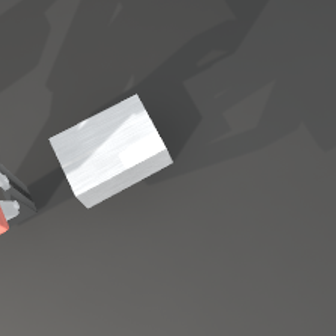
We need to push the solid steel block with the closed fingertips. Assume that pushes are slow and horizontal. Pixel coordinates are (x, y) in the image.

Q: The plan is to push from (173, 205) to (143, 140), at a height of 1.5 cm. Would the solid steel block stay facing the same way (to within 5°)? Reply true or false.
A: false
